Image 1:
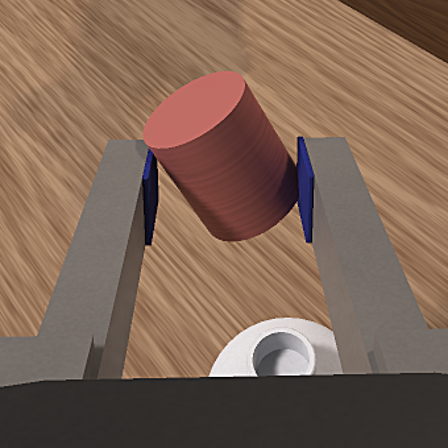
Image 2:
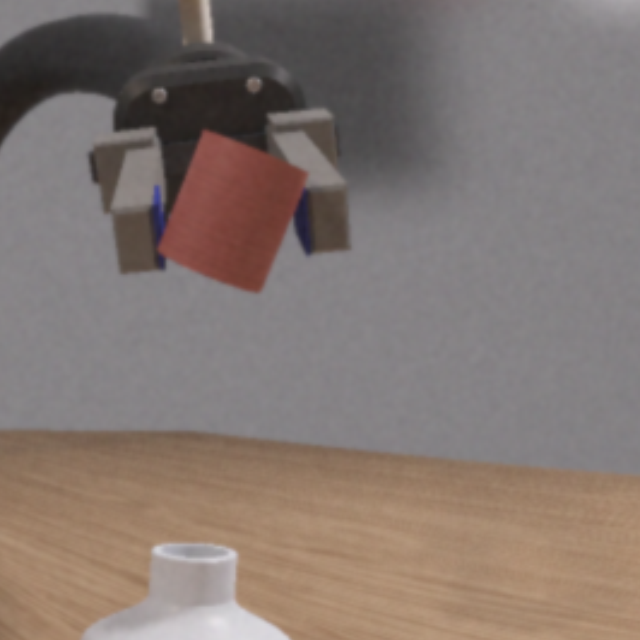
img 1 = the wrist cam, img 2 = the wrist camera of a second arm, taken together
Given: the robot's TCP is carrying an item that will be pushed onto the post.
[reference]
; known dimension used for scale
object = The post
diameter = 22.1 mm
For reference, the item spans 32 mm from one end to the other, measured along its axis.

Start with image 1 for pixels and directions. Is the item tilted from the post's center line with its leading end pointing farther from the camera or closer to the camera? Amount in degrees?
closer, 15 deg
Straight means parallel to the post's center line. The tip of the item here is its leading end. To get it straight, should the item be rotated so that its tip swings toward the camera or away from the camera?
Away from the camera
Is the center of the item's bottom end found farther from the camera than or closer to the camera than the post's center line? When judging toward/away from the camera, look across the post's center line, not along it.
farther
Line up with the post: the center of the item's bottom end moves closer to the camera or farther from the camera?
closer
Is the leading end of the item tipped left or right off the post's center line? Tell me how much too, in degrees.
right, 20 deg
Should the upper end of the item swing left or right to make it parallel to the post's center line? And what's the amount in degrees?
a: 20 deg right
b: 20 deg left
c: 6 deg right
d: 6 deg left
a
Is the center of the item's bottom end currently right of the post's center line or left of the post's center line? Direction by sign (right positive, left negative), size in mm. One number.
0.0
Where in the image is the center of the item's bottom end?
[254, 200]
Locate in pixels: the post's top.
[280, 358]
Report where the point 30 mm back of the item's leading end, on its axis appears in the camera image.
[196, 113]
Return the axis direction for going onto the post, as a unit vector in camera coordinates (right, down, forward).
[0.12, 0.73, 0.68]
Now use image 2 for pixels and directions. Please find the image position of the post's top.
[194, 551]
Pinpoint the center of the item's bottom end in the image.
[209, 270]
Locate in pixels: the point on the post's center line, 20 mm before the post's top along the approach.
[199, 474]
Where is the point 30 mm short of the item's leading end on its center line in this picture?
[254, 158]
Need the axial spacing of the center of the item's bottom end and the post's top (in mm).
71.3 mm
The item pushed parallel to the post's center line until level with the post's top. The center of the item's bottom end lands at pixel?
[196, 557]
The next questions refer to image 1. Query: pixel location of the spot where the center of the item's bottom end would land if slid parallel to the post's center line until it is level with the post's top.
[276, 335]
